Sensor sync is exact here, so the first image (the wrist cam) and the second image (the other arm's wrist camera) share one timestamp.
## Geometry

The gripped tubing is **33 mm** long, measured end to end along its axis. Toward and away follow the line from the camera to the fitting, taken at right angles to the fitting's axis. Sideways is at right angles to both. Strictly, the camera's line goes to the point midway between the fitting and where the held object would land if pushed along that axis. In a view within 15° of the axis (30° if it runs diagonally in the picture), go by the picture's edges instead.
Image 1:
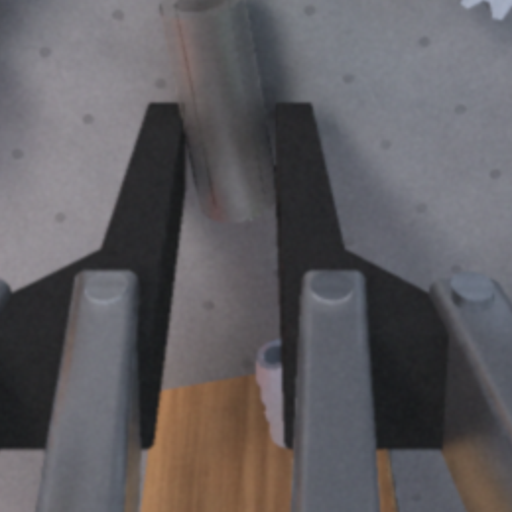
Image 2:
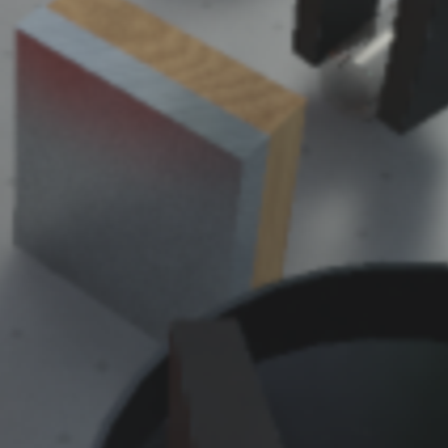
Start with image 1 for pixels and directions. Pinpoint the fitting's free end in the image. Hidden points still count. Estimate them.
(275,354)
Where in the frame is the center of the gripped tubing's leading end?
(239,198)
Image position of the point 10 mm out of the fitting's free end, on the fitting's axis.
(261,301)
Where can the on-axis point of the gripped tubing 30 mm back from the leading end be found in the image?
(205,20)
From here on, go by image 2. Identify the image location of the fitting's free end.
(261,158)
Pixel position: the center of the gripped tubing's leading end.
(348,89)
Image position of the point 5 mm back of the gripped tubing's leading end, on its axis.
(366,74)
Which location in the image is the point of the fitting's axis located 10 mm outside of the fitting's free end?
(298,122)
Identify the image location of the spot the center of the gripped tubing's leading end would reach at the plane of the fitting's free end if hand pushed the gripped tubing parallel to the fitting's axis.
(258,177)
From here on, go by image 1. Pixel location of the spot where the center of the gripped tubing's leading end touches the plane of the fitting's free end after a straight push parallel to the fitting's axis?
(273,334)
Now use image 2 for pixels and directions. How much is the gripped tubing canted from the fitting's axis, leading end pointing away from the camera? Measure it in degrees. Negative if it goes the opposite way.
1
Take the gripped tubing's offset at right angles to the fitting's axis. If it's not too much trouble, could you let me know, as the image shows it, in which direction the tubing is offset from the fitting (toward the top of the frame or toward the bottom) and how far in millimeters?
Toward the bottom of the frame, 1.7 mm
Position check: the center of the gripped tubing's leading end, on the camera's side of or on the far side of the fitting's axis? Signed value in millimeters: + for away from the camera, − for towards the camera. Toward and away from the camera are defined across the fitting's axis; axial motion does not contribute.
3.9
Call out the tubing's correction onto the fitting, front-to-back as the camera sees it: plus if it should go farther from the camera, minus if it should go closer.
-3.9 mm
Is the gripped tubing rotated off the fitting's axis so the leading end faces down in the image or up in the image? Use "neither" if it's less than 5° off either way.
neither
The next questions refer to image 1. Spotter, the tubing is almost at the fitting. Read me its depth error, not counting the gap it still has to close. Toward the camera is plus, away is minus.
-4.2 mm
